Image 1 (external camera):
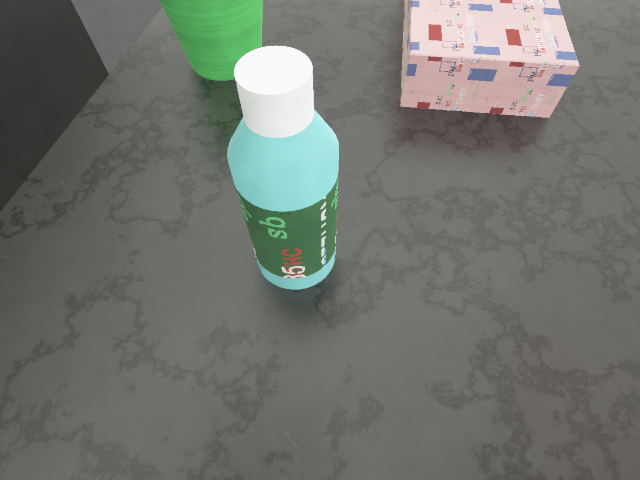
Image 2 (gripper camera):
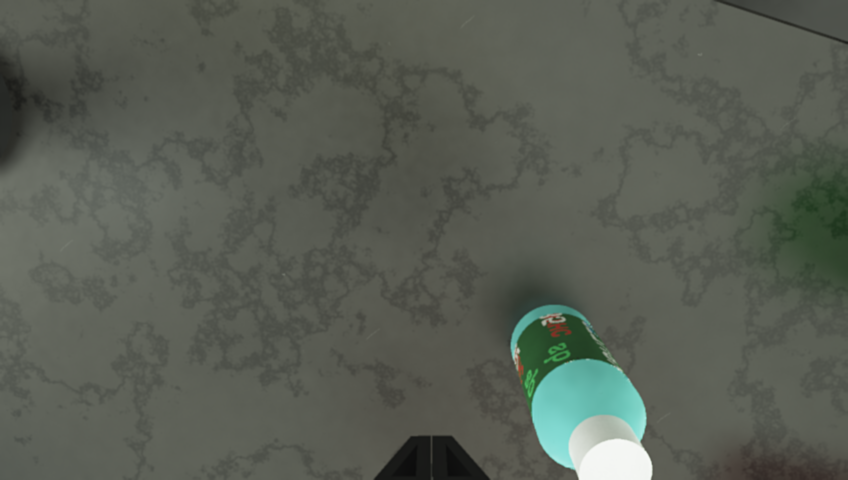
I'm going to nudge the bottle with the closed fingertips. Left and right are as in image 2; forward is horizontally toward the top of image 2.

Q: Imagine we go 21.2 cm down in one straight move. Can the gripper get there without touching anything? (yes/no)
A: yes
